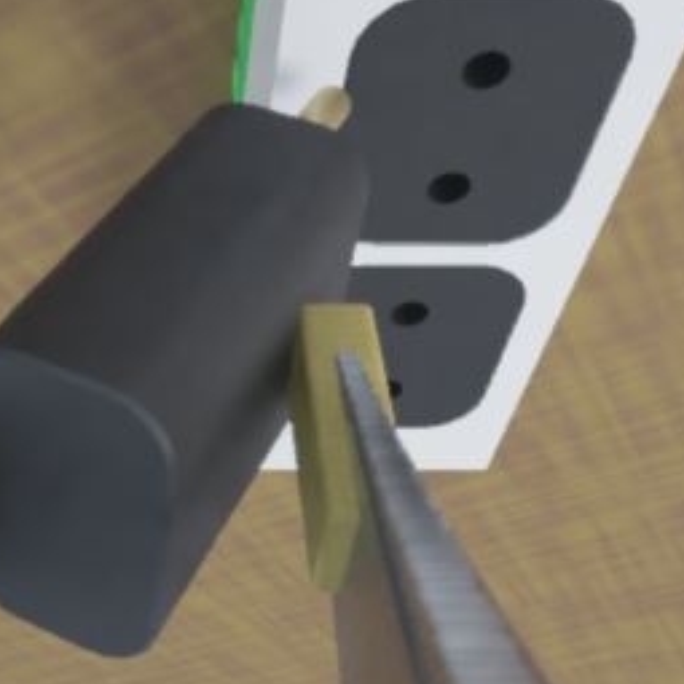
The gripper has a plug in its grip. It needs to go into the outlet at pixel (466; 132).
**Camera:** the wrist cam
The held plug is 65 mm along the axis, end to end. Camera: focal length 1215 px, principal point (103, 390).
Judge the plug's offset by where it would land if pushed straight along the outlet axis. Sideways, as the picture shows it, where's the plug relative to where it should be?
Too far left
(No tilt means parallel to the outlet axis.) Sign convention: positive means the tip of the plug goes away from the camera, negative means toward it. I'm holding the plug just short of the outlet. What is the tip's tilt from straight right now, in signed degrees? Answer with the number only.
22
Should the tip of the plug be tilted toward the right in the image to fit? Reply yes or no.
no
